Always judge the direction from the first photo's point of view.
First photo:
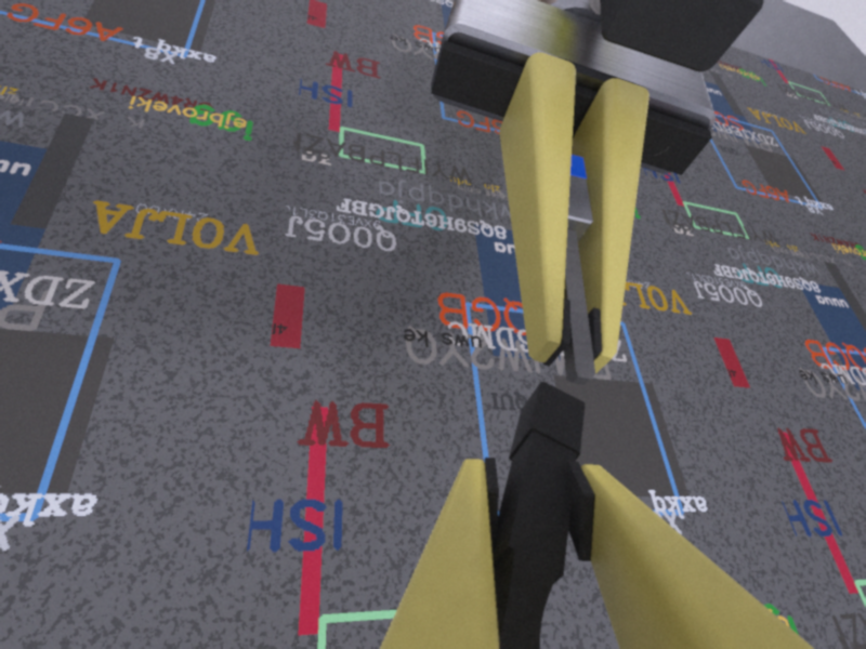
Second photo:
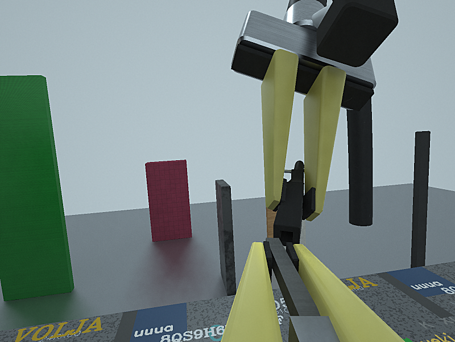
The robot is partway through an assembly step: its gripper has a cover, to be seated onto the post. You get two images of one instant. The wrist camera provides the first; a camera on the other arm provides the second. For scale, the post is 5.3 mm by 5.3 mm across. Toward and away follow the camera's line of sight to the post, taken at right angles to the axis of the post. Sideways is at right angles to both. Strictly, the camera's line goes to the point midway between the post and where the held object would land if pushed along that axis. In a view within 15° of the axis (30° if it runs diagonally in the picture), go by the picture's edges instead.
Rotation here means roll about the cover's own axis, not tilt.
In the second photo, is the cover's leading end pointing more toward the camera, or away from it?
Toward
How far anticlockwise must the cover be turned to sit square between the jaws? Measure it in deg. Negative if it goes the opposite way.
22
